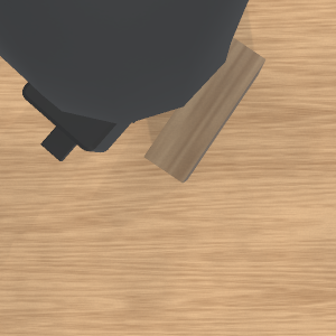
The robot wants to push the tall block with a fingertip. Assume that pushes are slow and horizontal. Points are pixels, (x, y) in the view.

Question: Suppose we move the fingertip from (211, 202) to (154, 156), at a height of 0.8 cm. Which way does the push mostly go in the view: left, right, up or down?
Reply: left

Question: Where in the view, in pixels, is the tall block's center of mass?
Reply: (205, 112)

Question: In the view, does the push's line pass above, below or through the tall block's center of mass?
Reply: Below it

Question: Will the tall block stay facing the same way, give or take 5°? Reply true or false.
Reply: false
